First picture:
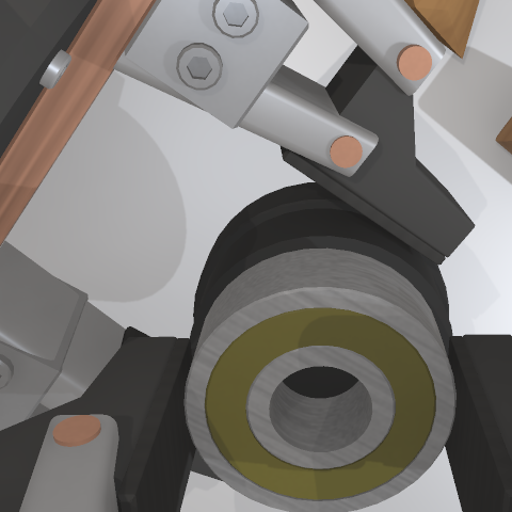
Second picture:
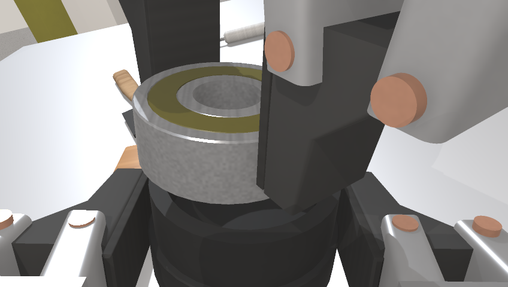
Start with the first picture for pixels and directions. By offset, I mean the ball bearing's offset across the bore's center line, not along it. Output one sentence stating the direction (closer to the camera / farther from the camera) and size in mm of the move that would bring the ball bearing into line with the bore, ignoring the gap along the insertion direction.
Move it 5 mm farther from the camera.
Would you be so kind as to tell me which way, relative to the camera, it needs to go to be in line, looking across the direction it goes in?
Away from the camera
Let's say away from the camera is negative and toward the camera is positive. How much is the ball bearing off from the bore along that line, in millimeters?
+5 mm
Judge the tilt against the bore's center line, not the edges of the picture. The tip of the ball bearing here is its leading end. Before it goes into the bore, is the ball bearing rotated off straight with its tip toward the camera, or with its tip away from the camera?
It's rotated with its tip toward the camera.
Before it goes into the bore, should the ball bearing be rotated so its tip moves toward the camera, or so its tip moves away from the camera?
It should be rotated so its tip moves away from the camera.
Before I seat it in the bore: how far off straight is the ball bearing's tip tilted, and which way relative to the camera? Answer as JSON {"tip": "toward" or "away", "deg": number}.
{"tip": "toward", "deg": 1.6}
